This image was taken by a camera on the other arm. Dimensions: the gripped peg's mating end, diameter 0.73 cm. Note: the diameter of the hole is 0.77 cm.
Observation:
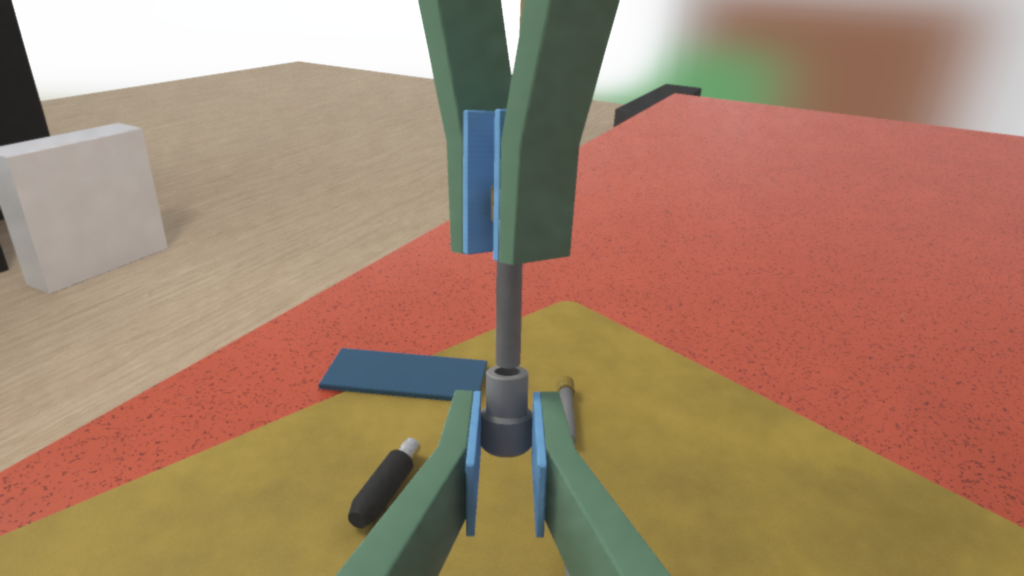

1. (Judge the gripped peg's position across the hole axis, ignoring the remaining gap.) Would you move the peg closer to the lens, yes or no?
Yes

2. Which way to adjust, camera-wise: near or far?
Near.

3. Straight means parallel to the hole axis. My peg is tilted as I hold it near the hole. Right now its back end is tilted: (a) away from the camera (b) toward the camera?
b
